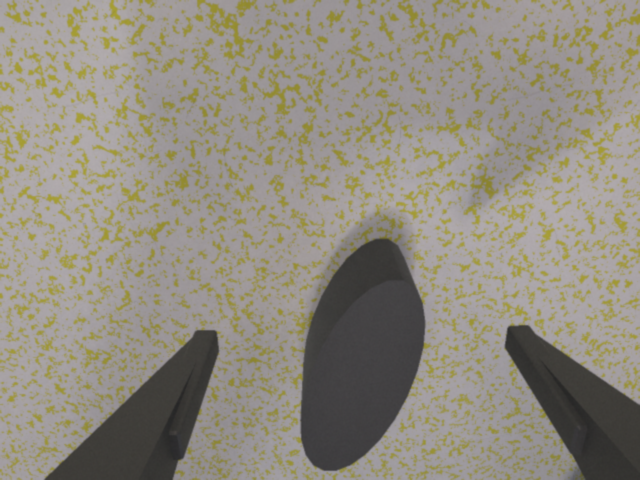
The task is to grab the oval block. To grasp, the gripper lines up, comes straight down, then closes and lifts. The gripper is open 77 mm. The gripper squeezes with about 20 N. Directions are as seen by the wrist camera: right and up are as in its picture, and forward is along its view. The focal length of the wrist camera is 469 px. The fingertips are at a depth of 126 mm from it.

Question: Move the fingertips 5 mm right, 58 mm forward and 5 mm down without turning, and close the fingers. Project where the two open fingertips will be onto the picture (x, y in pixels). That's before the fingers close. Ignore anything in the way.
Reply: [264, 322] and [460, 319]

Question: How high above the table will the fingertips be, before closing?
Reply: 6 mm

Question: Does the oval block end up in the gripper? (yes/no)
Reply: yes

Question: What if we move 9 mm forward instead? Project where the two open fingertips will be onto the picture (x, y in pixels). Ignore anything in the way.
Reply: [225, 334] and [492, 330]

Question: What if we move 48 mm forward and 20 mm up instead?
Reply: [246, 260] and [454, 257]

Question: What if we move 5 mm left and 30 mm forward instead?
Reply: [223, 321] and [455, 317]

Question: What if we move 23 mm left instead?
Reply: [132, 340] and [418, 336]

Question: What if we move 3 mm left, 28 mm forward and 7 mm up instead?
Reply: [227, 300] and [461, 296]

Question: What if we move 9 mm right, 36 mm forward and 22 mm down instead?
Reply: [268, 382] and [490, 379]
